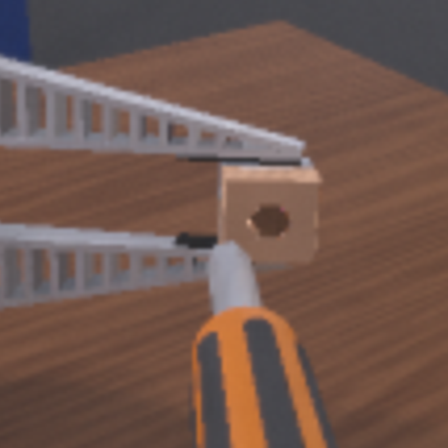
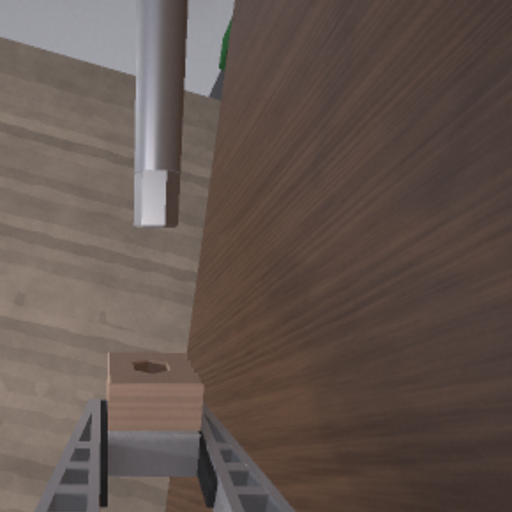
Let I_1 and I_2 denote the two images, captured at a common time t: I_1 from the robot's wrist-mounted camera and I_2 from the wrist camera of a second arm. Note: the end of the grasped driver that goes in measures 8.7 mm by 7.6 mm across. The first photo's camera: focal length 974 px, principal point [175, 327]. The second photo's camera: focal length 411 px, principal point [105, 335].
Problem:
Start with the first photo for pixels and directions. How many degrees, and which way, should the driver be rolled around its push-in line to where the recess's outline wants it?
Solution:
16° clockwise.

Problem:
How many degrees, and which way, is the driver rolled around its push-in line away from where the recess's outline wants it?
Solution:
16° counterclockwise.

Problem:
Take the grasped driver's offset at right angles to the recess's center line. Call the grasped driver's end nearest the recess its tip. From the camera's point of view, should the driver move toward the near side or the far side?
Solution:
Toward the far side.

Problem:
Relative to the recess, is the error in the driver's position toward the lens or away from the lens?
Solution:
Toward the lens

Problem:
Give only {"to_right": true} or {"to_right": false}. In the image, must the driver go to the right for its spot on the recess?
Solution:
{"to_right": true}

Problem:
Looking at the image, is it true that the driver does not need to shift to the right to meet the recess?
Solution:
No

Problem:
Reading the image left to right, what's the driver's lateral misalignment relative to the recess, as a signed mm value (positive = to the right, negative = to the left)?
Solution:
-10.9 mm
